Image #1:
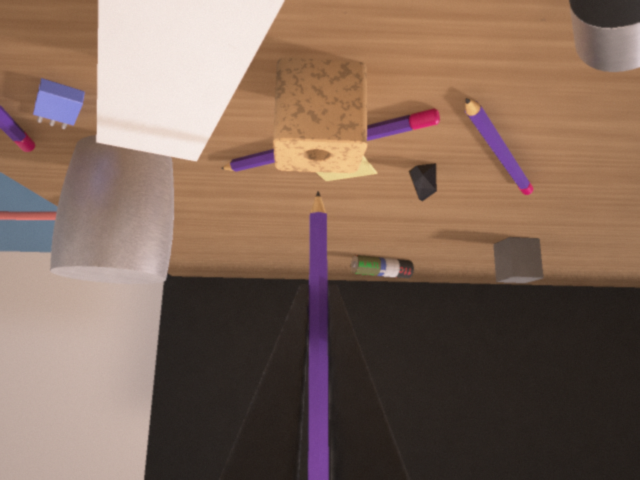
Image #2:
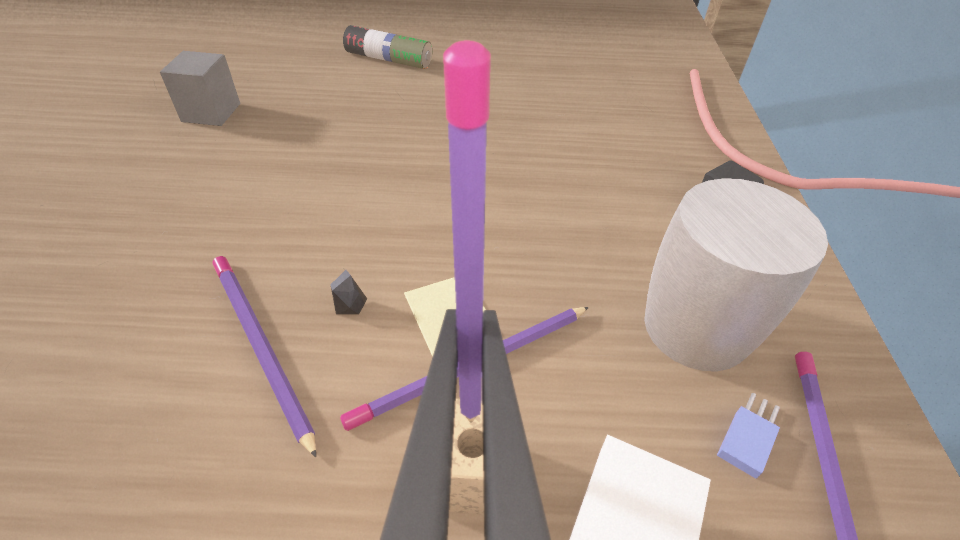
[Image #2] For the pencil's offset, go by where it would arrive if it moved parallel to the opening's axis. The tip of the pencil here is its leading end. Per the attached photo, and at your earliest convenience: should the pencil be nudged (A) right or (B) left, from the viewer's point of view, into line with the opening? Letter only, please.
A
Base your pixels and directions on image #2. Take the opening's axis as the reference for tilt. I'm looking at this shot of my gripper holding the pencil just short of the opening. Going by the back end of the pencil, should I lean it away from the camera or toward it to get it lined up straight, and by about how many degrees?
Away from the camera, 2°
